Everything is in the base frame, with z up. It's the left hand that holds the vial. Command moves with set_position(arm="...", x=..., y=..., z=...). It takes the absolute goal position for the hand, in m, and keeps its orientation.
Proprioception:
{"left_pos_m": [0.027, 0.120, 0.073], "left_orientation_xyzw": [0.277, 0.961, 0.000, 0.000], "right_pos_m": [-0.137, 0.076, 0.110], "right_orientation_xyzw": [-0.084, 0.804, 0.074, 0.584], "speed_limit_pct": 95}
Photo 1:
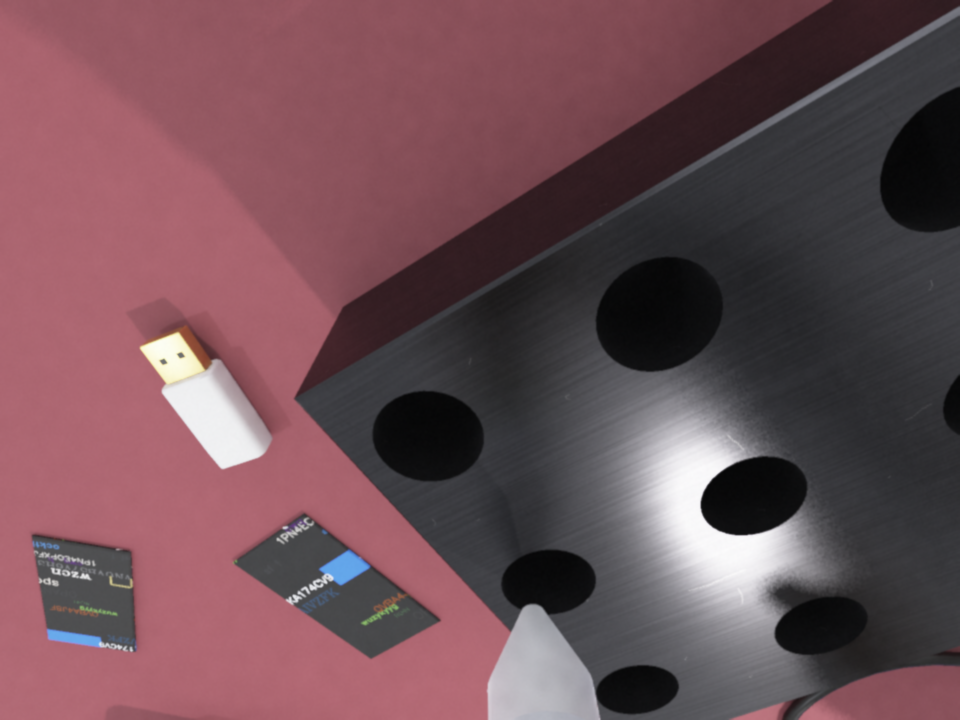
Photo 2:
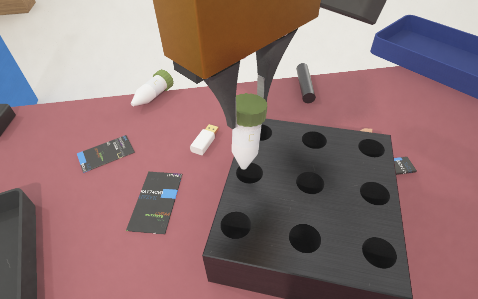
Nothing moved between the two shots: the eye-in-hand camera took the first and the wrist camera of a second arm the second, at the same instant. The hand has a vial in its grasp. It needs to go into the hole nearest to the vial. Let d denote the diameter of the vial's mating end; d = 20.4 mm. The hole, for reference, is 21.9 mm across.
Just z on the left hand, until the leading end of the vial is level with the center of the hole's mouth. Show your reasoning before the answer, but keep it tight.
Now at [0.027, 0.120, 0.073]
Move by [0.000, 0.000, -0.006]
x: 0.027 + 0.000 = 0.027
y: 0.120 + 0.000 = 0.120
z: 0.073 - 0.006 = 0.067
Answer: set_position(arm="left", x=0.027, y=0.120, z=0.067)
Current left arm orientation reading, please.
[0.277, 0.961, 0.000, 0.000]
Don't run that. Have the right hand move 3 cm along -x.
set_position(arm="right", x=-0.167, y=0.076, z=0.110)
